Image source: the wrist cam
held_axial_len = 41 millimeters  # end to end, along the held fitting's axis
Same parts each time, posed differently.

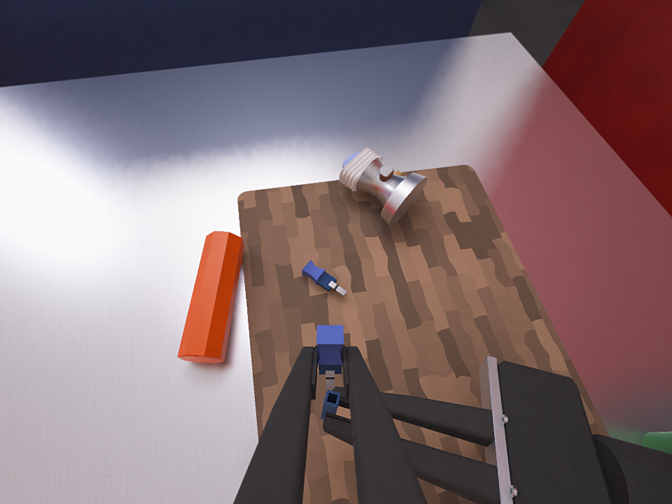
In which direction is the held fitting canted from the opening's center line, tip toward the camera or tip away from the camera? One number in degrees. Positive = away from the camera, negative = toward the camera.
-6
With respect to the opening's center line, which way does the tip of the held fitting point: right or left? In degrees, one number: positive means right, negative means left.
+7
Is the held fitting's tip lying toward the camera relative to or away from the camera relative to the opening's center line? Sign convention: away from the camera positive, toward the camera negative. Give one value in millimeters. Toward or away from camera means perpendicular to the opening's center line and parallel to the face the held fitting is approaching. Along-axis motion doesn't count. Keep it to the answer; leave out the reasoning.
+2.6
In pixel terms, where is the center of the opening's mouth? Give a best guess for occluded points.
[332, 398]
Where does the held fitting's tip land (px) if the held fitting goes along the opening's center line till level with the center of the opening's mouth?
[328, 392]

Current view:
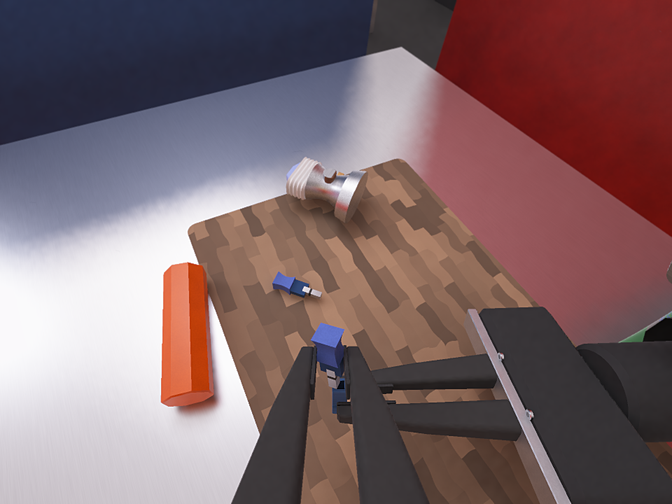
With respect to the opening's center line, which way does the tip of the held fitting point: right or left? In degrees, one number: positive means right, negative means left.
+5
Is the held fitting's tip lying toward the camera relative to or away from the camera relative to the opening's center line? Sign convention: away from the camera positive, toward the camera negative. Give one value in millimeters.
0.0
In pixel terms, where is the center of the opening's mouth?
[339, 384]
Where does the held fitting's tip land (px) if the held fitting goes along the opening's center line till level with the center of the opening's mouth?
[334, 384]

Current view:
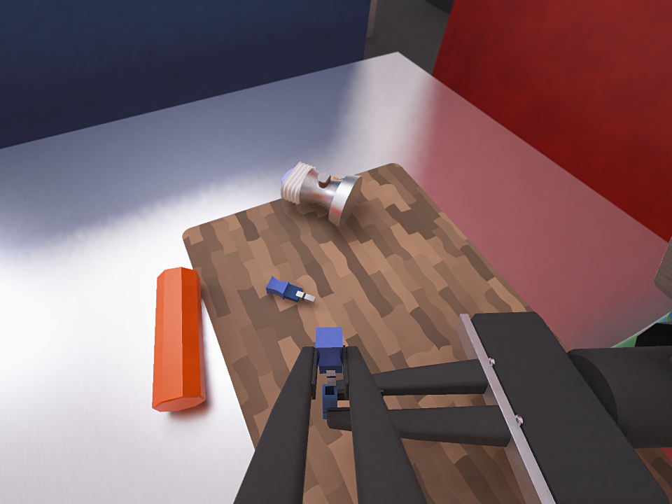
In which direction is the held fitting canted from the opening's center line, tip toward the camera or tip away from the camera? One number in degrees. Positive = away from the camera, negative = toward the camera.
+4
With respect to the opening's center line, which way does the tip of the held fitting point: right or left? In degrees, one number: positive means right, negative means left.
+2
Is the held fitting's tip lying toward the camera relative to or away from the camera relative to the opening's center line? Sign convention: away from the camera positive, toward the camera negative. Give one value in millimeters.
+3.4
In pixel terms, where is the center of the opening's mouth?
[329, 390]
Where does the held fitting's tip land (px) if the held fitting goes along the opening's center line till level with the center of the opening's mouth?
[331, 384]

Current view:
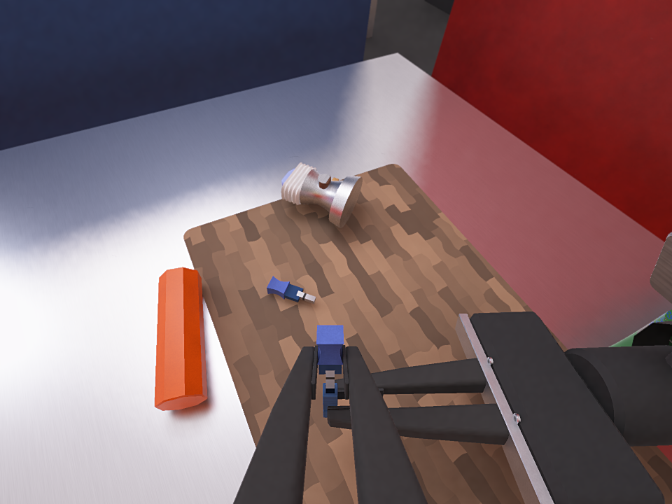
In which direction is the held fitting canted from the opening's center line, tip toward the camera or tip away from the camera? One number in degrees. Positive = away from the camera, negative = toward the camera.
0
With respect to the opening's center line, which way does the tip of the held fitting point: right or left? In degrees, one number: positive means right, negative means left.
0
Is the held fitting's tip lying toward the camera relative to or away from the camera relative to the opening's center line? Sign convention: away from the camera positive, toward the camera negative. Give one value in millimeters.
0.0
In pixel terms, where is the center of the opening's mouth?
[330, 389]
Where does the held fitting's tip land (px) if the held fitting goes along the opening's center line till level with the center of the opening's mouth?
[330, 389]

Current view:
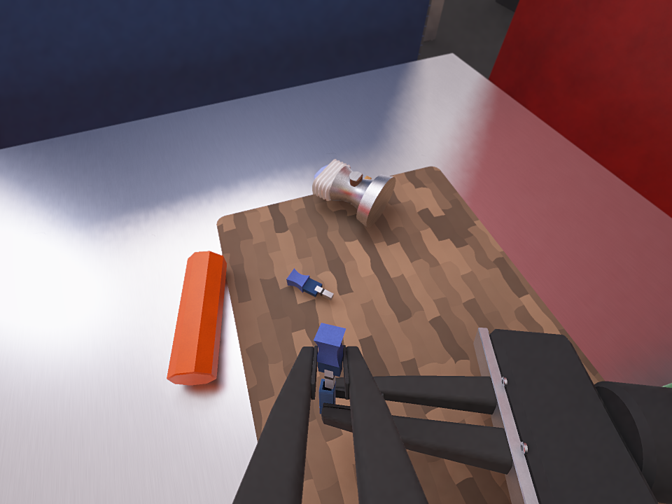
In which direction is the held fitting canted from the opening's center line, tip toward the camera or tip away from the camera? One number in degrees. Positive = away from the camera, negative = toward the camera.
0
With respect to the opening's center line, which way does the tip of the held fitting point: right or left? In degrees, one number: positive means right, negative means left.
0
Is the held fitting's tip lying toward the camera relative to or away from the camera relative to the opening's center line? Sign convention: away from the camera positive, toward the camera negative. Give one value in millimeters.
+0.6
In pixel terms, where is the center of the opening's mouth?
[327, 385]
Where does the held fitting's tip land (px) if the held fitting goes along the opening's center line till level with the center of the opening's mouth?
[330, 384]

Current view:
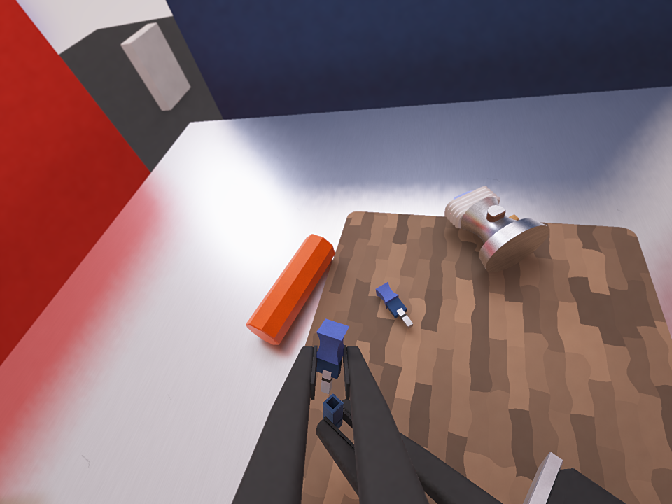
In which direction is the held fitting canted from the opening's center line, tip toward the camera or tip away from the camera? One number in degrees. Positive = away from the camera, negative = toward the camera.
-9
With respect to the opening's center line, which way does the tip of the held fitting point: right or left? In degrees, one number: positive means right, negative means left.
-5
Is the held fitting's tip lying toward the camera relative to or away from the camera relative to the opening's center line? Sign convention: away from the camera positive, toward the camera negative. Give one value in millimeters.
+4.0
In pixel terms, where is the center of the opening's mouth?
[332, 402]
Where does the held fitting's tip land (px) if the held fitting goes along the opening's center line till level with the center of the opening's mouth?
[326, 395]

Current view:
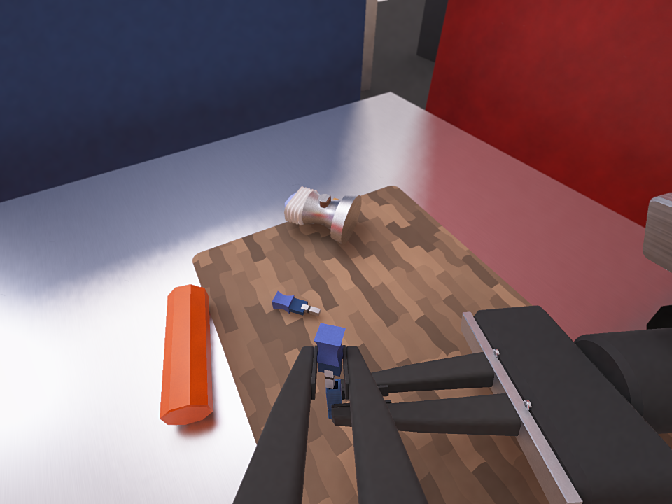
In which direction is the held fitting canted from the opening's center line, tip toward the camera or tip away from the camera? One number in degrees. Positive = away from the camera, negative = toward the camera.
+8
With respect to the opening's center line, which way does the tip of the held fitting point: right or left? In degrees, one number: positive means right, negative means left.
-3
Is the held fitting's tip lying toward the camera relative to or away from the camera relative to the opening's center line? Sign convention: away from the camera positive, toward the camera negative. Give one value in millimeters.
+0.1
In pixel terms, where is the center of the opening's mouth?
[333, 385]
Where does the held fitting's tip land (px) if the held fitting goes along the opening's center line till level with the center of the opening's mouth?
[330, 385]

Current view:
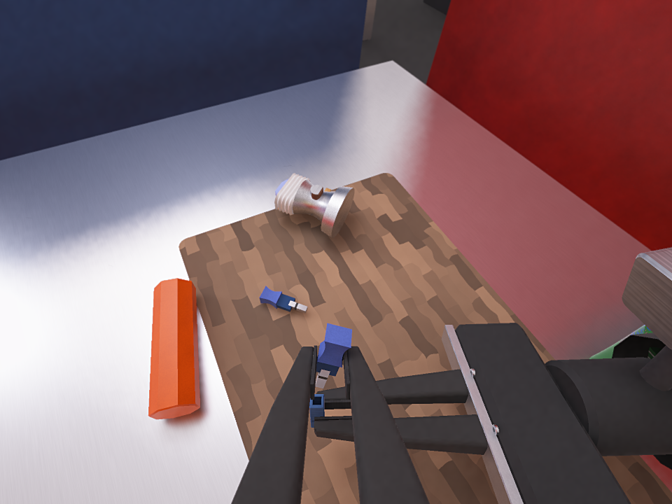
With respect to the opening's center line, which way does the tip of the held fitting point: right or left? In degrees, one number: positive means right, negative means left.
-14
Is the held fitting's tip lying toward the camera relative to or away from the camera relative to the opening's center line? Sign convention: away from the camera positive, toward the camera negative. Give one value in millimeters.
-0.1
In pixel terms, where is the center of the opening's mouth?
[316, 400]
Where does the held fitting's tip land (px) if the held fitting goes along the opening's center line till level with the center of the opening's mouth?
[320, 400]
